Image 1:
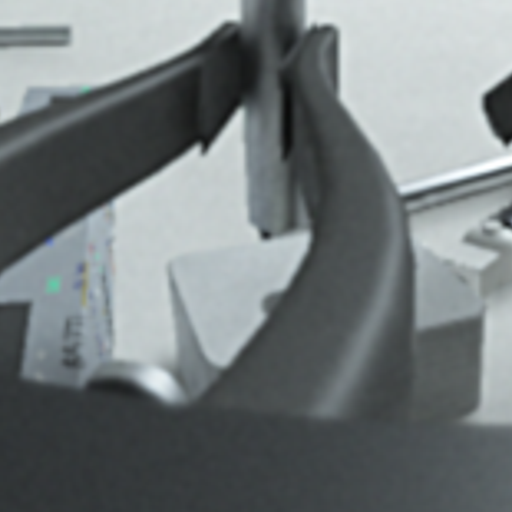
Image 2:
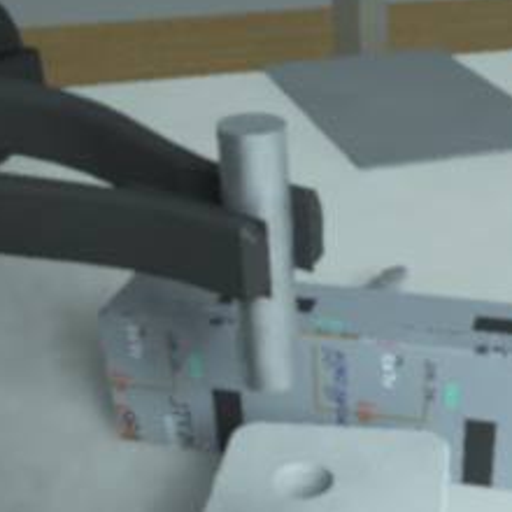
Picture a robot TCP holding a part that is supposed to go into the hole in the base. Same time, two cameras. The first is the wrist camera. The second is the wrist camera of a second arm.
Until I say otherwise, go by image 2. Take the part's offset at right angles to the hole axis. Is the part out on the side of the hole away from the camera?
Yes
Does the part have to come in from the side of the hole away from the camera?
Yes
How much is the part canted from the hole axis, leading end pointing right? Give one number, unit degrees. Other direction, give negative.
0
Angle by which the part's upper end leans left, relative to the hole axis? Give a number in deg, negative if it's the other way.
0
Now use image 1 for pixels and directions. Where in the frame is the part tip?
(279,218)
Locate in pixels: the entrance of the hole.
(290,304)
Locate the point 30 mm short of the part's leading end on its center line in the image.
(273,57)
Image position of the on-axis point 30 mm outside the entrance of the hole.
(284,164)
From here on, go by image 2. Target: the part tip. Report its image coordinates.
(269,376)
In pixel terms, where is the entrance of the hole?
(302,480)
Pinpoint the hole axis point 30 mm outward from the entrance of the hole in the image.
(295,349)
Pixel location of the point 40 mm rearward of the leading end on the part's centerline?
(254,172)
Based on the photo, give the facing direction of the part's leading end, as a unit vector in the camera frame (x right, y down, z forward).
[-0.01, 0.80, 0.60]
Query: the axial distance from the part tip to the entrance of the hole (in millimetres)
22.1 mm
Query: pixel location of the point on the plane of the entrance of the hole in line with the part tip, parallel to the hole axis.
(276,470)
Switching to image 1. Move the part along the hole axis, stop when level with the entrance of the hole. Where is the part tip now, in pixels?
(285,321)
